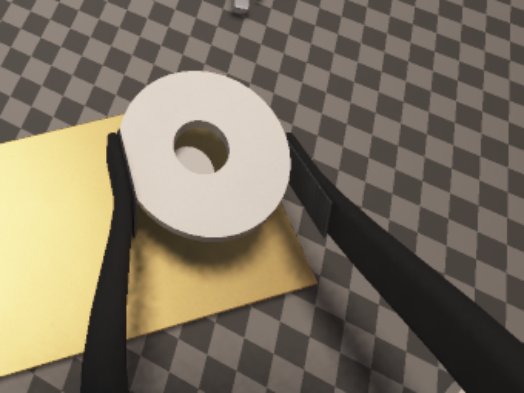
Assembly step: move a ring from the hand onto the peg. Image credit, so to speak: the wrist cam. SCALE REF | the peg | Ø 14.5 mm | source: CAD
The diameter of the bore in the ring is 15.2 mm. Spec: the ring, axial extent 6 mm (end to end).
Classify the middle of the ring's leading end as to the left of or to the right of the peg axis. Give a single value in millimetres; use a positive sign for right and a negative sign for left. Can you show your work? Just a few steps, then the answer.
Leading end at [200, 153], peg at [190, 170]
Gap along the axis ≈ 14.5 mm
Pushed straight on, it lands at [188, 165]
Its miss has a component of 1.1 px left
Scale that way ≈ 3.22 px/mm
Offset = 1.1 / 3.22 = 0.3 mm
Final answer: -0.3

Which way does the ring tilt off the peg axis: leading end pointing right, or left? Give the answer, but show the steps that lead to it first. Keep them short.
Leading end at [200, 153]
10 mm back along its center line: [201, 141]
If it were straight, that would be at [209, 144]
The difference has a component of 7.2 px left
At about 3.63 px/mm, that's 7.2 / 3.63 = 2.0 mm
Its rear end leans asin(2.0 / 10) = 12° that way, so its leading end points right
Final answer: Right

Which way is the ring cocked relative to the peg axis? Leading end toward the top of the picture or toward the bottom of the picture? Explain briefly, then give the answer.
Leading end at [200, 153]
10 mm back along its center line: [201, 141]
If it were straight, that would be at [209, 144]
The difference has a component of 3.2 px toward the top of the picture
At about 3.77 px/mm, that's 3.2 / 3.77 = 0.8 mm
Its rear end leans asin(0.8 / 10) = 5° that way, so its leading end points toward the bottom of the picture
Final answer: Down

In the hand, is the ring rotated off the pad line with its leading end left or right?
Right
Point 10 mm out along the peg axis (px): [198, 163]
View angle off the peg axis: 19°
